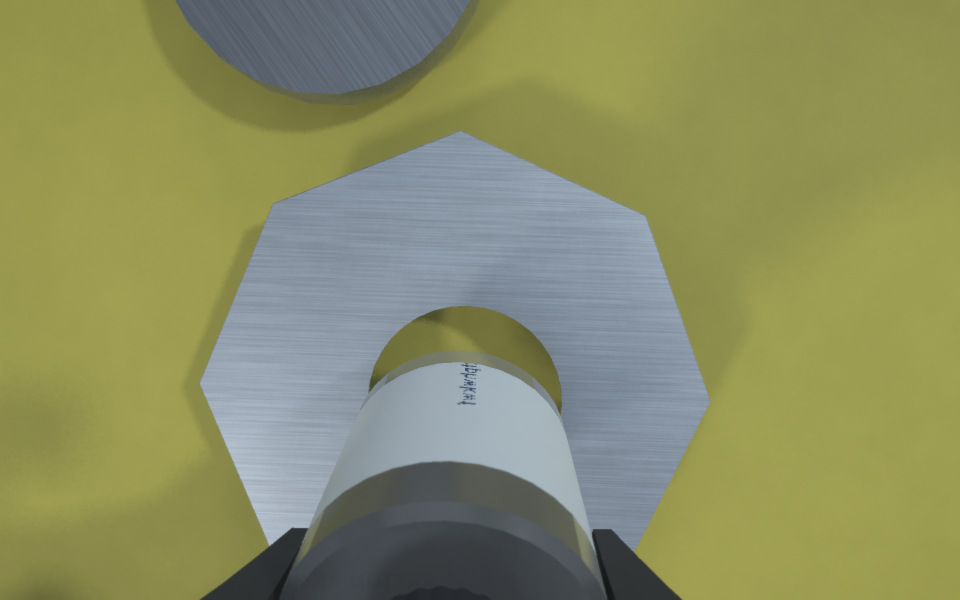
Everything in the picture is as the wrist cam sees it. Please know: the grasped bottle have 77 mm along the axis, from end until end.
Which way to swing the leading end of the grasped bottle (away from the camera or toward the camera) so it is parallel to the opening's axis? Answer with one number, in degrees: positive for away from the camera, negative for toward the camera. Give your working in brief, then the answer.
If it were straight, the grasped bottle would be seen about 20° from end-on
It's seen about 31° from end-on
Its rear end leans 31 - 20 = 11° away from the camera, so its leading end points toward the camera
Answer: 11
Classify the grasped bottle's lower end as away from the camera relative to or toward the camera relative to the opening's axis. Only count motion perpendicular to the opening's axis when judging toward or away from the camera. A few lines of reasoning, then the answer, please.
Leading end at (459, 445), opening at (464, 402)
Gap along the axis ≈ 27.7 mm
Pushed straight in, it lands at (464, 414)
Its miss has a component of 12.6 px away from the camera
Scale that way ≈ 3.07 px/mm
Offset = 12.6 / 3.07 = 4.1 mm
Answer: Away
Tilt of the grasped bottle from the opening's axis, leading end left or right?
Left
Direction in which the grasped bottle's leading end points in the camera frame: [0.00, -0.30, 0.95]
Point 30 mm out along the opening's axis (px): (459, 433)
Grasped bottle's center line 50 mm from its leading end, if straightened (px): (444, 539)
